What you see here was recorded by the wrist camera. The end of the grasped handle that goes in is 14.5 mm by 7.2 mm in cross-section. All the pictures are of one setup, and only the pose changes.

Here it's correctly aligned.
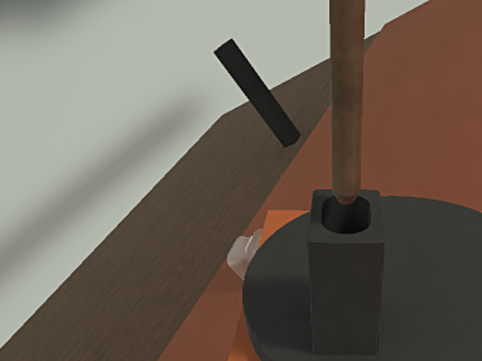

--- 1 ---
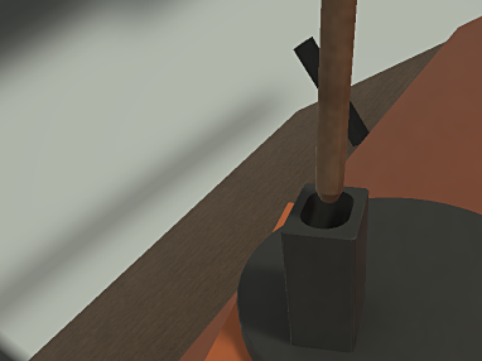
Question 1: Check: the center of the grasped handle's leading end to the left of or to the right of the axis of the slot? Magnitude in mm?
Right, 0.4 mm
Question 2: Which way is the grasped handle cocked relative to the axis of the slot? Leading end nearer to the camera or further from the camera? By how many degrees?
Further, 0.5 degrees
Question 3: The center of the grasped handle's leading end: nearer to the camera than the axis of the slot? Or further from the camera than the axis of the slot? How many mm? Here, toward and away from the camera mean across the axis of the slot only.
Nearer, 1.3 mm

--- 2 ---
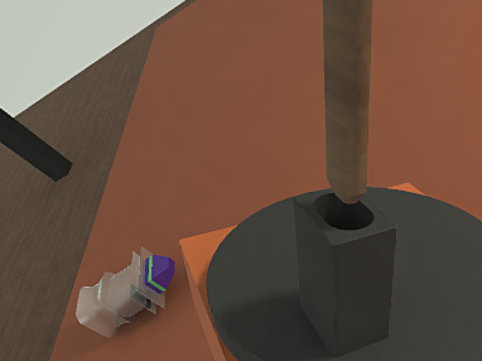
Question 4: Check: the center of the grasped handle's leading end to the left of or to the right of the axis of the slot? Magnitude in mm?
Right, 0.8 mm
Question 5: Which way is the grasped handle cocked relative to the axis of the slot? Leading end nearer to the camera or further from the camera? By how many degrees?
0.0 degrees
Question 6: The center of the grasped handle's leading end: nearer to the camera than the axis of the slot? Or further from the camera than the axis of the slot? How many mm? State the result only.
Nearer, 1.8 mm

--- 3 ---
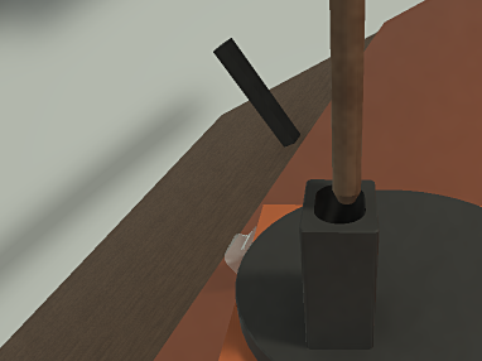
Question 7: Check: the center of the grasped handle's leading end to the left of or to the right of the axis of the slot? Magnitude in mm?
Right, 1.8 mm
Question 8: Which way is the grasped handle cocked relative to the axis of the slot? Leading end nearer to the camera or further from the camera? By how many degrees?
0.0 degrees
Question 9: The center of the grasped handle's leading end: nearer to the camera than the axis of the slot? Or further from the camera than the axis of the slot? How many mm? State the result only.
Further, 1.2 mm
